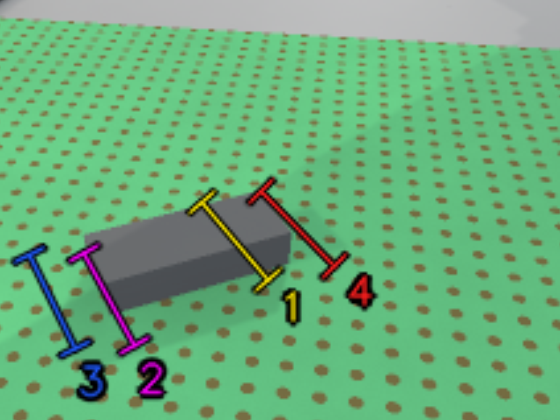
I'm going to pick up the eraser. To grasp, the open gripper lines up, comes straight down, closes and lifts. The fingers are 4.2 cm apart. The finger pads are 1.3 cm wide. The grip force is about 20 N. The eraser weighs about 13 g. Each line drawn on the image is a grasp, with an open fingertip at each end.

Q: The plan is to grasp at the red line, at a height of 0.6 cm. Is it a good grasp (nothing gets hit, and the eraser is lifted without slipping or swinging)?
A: No.
